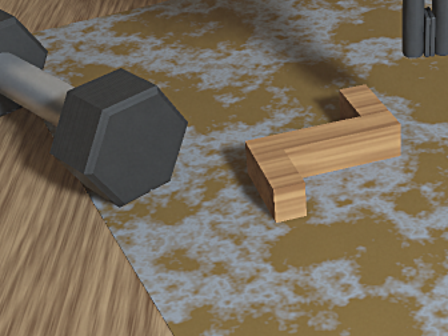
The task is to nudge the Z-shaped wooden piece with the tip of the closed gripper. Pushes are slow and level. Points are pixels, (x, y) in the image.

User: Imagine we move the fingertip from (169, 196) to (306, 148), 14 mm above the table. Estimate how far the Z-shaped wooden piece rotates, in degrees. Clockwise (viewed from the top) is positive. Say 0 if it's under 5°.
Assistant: 0
